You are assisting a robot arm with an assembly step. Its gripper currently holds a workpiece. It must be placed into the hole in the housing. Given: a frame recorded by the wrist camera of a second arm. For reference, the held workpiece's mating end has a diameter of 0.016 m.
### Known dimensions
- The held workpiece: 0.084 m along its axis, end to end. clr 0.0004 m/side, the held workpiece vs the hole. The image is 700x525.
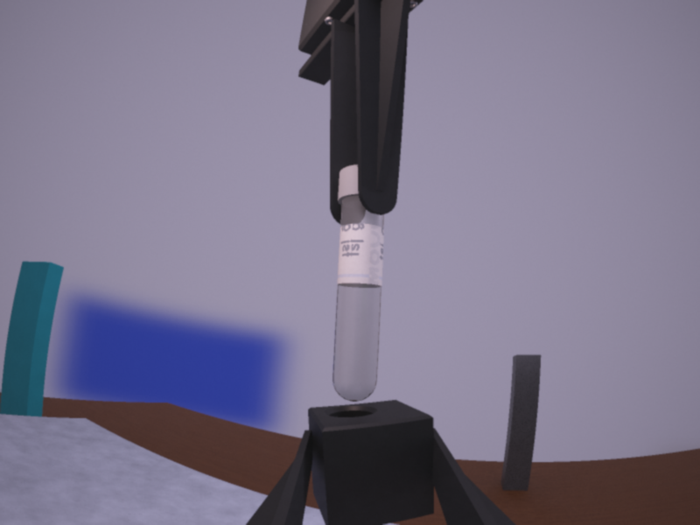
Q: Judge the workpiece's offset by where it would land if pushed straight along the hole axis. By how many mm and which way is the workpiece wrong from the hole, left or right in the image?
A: 1.3 mm right

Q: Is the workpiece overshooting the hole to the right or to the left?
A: right

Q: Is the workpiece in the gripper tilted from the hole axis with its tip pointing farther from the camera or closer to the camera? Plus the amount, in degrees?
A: Farther, 1 degree

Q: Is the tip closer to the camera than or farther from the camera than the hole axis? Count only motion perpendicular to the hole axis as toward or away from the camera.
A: Closer

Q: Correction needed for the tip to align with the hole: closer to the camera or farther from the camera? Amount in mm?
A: Farther, 5.0 mm

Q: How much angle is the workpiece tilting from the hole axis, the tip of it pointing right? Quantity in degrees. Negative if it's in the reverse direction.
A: -5

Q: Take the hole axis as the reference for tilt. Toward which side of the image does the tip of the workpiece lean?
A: Left

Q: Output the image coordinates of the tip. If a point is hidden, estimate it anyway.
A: [353, 400]

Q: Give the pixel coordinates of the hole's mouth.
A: [350, 411]

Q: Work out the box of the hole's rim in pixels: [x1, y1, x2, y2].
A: [328, 406, 373, 416]

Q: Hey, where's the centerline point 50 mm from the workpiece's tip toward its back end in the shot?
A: [360, 262]

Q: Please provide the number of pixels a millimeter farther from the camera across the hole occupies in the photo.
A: 0.6

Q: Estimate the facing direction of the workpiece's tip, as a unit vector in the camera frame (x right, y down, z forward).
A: [-0.05, 0.99, -0.16]

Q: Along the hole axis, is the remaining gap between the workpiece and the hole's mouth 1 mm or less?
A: No

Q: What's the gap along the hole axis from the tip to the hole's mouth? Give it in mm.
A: 5.1 mm

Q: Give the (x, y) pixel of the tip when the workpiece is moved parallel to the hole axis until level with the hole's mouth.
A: [354, 414]

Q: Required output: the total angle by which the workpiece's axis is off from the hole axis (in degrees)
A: 5 degrees
